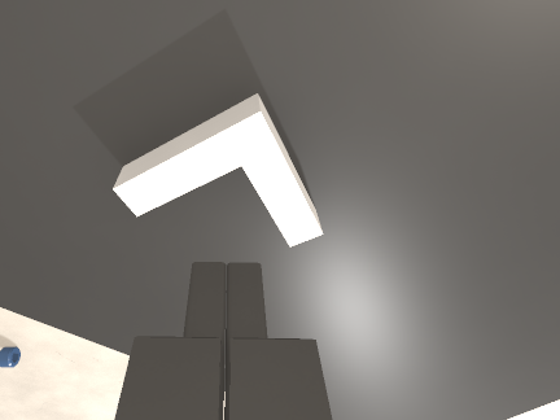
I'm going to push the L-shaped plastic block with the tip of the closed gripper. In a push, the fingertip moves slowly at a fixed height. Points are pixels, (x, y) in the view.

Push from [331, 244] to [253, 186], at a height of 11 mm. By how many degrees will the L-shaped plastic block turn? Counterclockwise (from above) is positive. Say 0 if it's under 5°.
0
